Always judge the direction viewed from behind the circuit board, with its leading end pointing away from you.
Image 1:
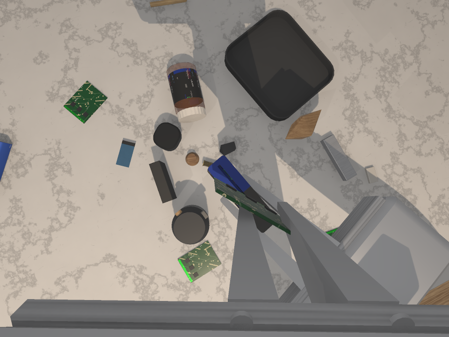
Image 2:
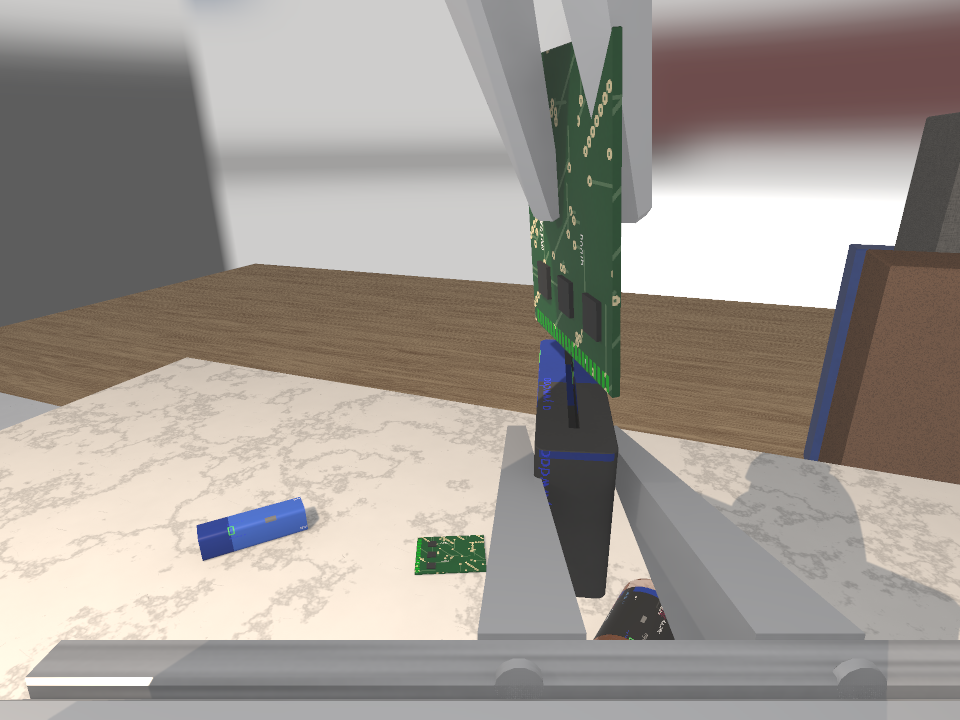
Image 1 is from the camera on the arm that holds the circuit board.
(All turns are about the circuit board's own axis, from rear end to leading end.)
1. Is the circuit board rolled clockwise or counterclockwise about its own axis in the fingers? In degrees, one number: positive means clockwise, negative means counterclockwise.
30
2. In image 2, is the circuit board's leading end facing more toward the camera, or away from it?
away
